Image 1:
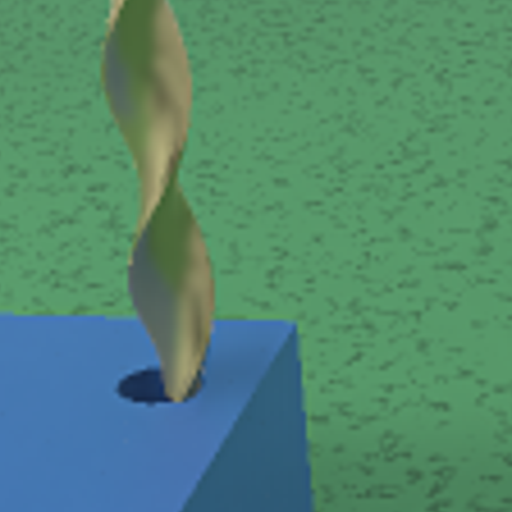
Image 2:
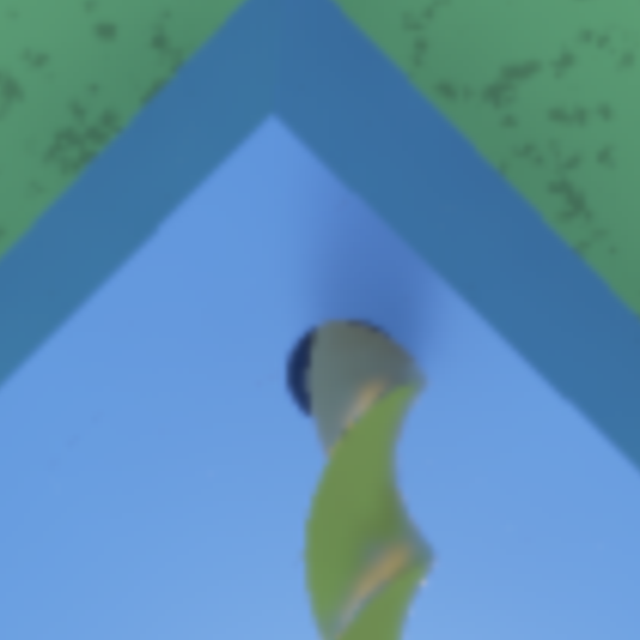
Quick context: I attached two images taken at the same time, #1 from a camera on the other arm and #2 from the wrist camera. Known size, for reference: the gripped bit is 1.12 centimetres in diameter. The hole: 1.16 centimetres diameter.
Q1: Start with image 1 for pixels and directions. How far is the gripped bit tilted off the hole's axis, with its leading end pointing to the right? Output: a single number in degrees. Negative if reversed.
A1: 0
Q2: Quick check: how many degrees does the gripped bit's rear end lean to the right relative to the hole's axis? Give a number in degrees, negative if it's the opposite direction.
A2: 0
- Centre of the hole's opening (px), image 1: (160, 384)
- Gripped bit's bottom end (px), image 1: (182, 383)
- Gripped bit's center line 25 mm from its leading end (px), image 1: (161, 209)
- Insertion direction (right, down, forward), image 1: [0.15, 0.91, 0.37]
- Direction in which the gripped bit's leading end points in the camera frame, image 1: [0.16, 0.91, 0.39]
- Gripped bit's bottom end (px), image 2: (369, 354)
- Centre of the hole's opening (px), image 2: (347, 375)
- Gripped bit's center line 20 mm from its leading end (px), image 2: (369, 472)
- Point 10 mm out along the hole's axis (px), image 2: (345, 431)
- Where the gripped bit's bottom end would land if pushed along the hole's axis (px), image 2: (369, 353)
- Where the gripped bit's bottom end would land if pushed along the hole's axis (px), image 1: (183, 385)
